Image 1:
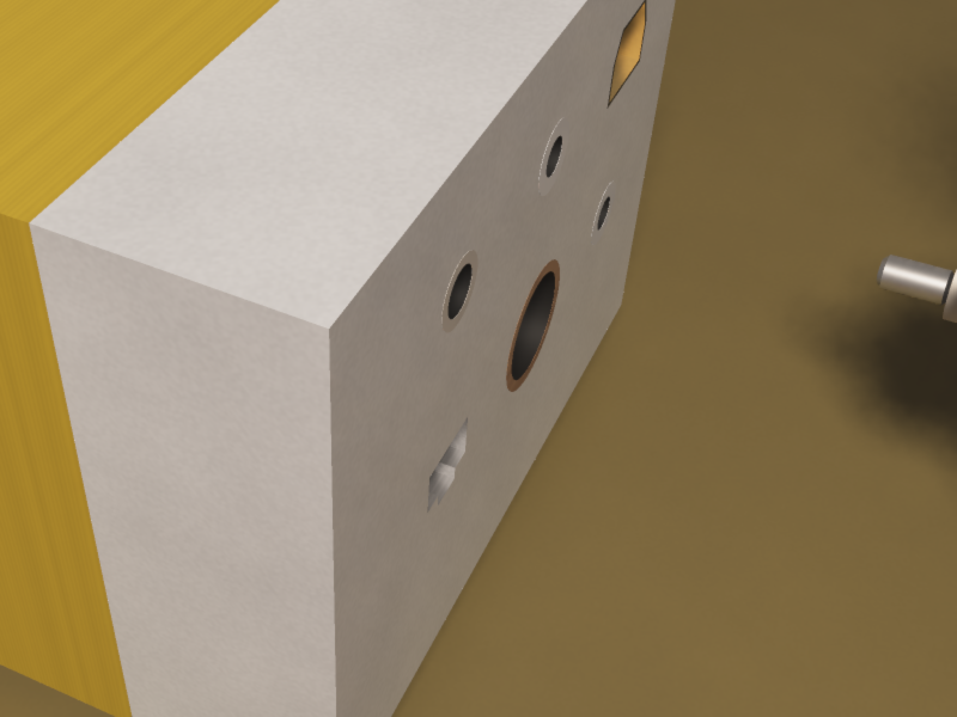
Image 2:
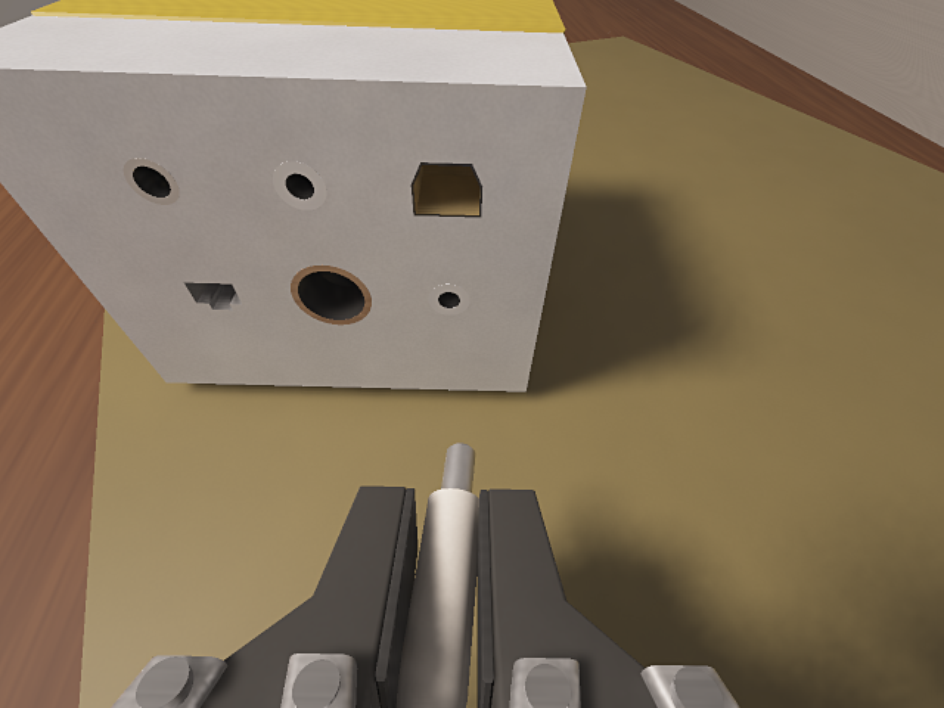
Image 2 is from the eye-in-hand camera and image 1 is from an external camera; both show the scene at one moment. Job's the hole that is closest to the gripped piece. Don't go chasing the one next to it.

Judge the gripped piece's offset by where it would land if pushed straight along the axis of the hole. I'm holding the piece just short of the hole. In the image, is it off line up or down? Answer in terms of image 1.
up
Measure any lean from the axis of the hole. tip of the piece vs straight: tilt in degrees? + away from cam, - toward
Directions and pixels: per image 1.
+7°
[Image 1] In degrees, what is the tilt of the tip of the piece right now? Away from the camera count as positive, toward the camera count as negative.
+7°
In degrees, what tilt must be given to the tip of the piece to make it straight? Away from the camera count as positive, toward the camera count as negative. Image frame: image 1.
-7°
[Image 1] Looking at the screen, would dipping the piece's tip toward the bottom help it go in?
No
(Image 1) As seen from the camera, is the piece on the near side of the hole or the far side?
far
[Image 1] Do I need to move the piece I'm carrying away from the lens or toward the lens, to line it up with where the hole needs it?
I need to move it toward the lens.
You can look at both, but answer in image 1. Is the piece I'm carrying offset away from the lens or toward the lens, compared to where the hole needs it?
It's offset away from the lens.
